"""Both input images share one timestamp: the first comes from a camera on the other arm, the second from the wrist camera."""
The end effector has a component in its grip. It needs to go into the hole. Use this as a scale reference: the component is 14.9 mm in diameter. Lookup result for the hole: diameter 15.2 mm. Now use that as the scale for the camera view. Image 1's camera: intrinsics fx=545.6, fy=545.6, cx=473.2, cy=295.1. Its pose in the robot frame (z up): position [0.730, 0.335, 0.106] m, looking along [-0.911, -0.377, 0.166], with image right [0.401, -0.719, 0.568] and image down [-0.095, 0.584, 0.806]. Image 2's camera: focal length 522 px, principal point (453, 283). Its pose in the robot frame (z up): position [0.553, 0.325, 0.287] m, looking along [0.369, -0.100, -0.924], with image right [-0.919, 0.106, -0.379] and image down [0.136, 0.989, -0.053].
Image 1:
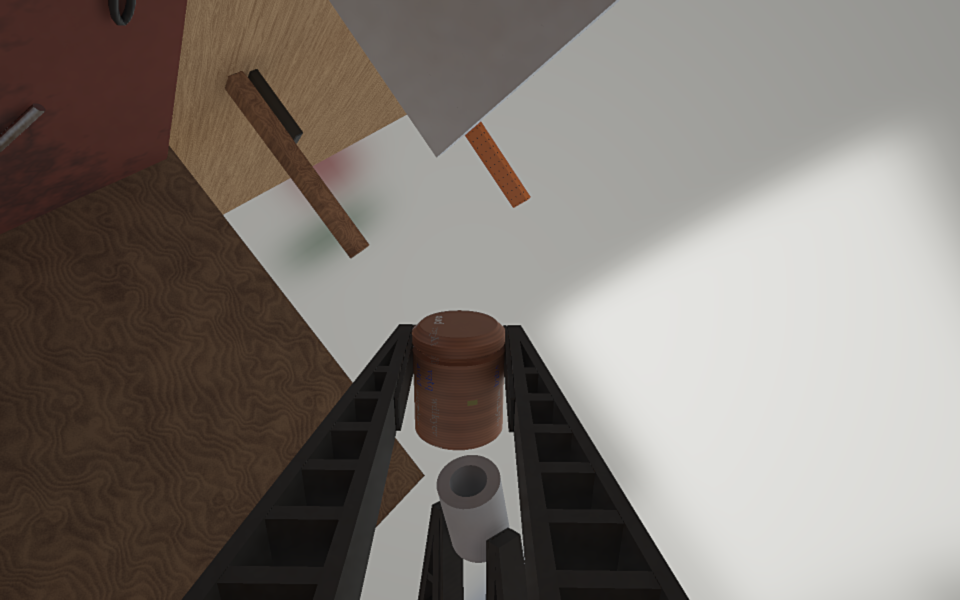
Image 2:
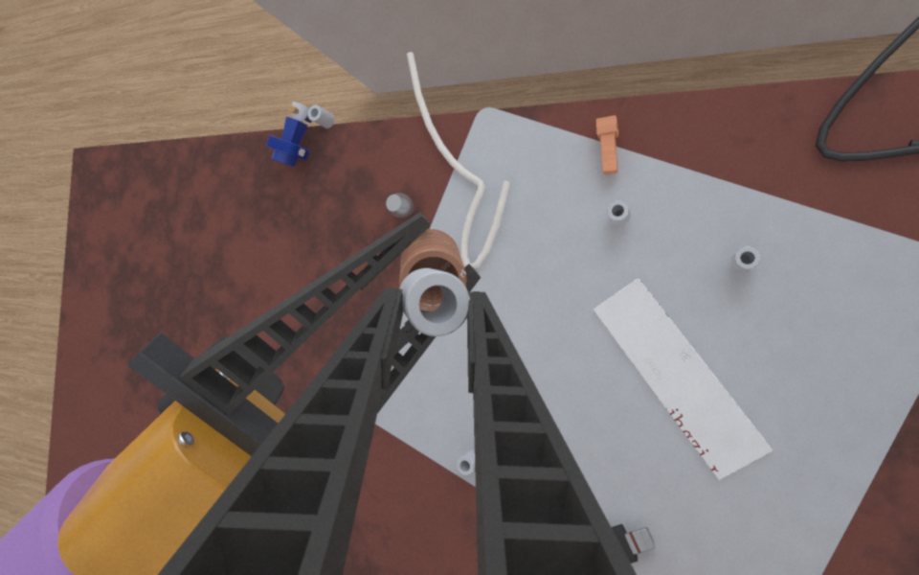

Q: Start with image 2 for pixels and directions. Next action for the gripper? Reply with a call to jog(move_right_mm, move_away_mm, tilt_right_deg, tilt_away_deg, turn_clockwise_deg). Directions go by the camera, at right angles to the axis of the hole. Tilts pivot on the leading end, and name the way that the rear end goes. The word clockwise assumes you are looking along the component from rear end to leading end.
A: jog(2.3, 1.0, -7, 16, 0)
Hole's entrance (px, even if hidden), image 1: (458, 426)
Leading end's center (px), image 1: (468, 480)
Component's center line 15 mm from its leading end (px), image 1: (477, 520)
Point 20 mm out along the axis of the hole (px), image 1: (459, 501)
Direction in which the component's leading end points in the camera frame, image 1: [-0.14, -0.83, -0.54]
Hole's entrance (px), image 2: (433, 281)
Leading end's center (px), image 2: (426, 296)
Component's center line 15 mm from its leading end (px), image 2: (434, 301)
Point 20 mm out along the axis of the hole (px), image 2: (436, 308)
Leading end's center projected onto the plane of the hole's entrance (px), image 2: (425, 279)
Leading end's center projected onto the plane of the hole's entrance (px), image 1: (468, 429)
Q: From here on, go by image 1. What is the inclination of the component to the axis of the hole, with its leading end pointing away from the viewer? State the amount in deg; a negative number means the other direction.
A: -15.6
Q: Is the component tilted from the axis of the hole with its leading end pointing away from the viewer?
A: No
